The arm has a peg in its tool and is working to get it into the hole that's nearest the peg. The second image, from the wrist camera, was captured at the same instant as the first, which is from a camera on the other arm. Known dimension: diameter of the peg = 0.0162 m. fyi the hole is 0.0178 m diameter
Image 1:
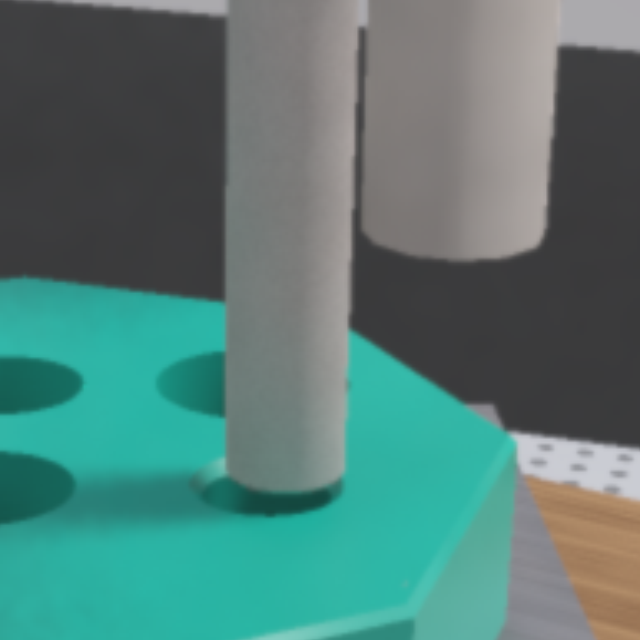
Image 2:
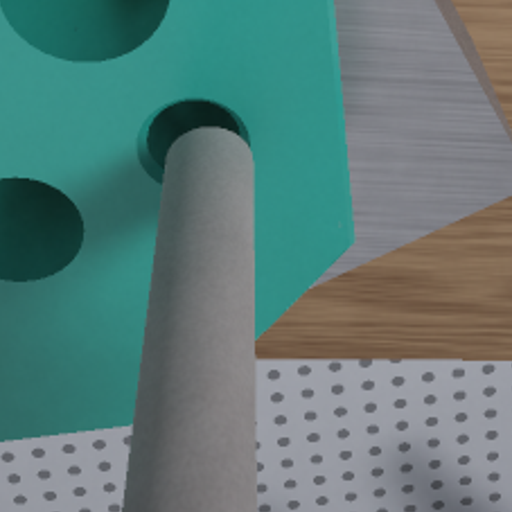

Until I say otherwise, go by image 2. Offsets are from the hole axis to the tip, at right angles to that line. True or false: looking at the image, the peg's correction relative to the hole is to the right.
False

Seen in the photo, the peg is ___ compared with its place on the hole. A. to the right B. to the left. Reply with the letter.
A

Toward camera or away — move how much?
0.8 mm toward the camera.
